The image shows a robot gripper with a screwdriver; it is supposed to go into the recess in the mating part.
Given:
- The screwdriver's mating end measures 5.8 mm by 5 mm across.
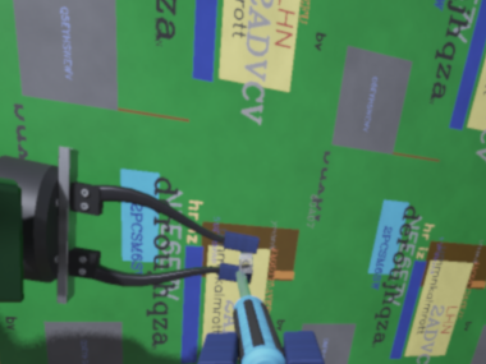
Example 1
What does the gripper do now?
Swing the screwdriver's rear end 5.7° left, pivoting on its tip. Turn it 2.0° clockwise, as seen from its rear end. Shift the screwdriver 2.7 mm right and 1.3 mm down in the image. Then push it straight in.
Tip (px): (240, 274)
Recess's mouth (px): (245, 266)
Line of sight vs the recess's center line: 13.2°
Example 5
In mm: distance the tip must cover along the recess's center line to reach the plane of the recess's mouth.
Hard to tell when looking along the axis: about 3 to 31 mm. A look from the side would settle it.
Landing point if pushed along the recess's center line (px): (241, 264)
